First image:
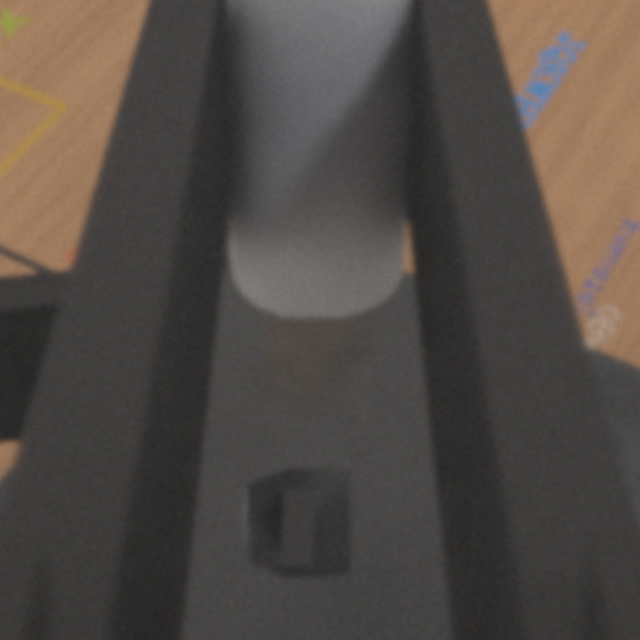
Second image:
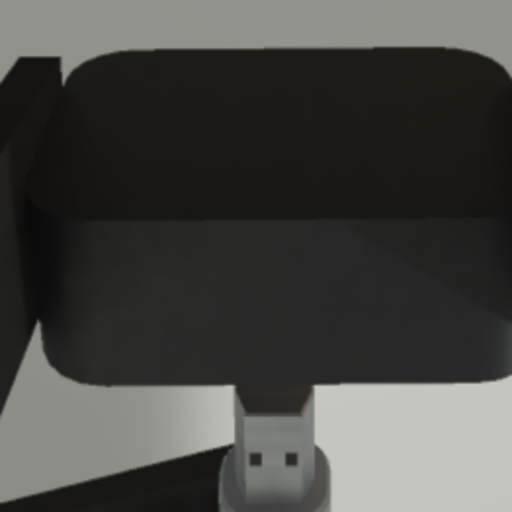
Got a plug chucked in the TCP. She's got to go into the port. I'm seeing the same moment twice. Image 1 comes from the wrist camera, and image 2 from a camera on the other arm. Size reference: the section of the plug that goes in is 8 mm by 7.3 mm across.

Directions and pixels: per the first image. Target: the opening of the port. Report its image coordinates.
[296, 521]
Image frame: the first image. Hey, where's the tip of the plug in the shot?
[317, 369]
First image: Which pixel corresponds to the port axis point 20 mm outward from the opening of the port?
[289, 344]
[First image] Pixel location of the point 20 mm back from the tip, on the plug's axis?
[318, 165]
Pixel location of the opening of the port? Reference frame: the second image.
[256, 268]
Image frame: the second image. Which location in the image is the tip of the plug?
[273, 386]
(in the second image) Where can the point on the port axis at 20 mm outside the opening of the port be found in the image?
[260, 435]
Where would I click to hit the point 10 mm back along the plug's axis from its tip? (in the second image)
[275, 461]
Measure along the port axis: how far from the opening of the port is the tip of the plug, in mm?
15.5 mm
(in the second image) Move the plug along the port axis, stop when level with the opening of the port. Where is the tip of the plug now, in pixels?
[271, 256]
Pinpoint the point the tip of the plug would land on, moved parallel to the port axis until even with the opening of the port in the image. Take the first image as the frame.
[320, 503]
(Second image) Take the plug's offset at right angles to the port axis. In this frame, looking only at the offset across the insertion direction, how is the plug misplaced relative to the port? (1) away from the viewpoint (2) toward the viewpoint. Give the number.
1
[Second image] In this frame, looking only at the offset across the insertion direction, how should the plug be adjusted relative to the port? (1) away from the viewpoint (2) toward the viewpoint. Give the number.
2
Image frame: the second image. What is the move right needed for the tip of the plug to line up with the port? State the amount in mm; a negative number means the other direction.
-1.5
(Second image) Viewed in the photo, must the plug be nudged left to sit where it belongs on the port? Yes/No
Yes
